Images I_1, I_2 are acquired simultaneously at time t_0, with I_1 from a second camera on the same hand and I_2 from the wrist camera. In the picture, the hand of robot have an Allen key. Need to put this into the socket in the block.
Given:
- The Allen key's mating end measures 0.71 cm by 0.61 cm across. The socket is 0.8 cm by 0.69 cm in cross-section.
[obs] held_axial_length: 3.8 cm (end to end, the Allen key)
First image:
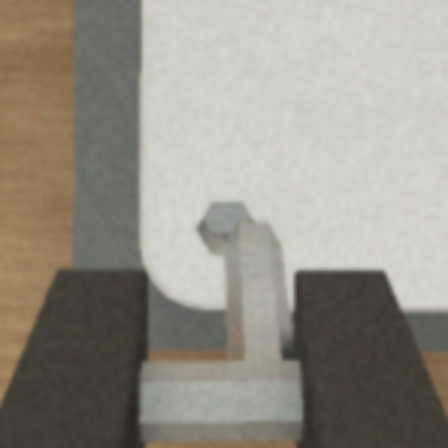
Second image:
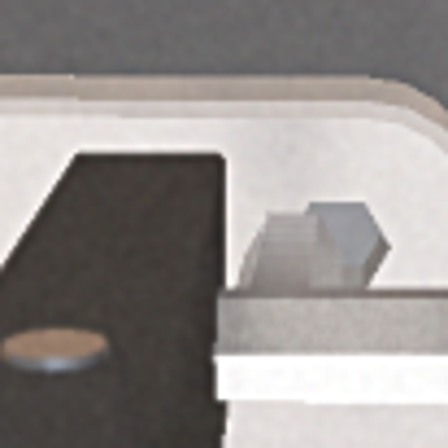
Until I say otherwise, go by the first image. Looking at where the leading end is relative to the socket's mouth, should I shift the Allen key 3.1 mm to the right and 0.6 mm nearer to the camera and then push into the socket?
Not yet. That move goes the wrong way. Swing the Allen key's rear end 5 degrees nearer to the camera, pivoting on its leading end. Move the Allen key 3.1 mm to the left and 0.6 mm nearer to the camera. Then slide it straight in.
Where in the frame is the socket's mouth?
x=227, y=229
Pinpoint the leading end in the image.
x=252, y=243
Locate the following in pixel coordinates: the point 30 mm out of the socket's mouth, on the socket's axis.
x=228, y=331
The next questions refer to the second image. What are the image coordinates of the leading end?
x=293, y=253
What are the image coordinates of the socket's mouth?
x=337, y=247
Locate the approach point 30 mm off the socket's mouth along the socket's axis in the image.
x=335, y=364
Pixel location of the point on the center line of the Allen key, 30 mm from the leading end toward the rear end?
x=280, y=330
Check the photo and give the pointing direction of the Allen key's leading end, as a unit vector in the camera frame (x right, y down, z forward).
[0.01, -0.08, 1.00]
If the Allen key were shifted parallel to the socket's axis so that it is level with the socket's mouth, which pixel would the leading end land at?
x=294, y=241
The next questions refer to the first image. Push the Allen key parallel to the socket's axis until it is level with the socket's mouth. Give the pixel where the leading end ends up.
x=252, y=232
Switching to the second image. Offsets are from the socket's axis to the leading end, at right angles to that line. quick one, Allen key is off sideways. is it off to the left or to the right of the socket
to the left
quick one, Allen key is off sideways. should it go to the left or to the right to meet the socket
to the right
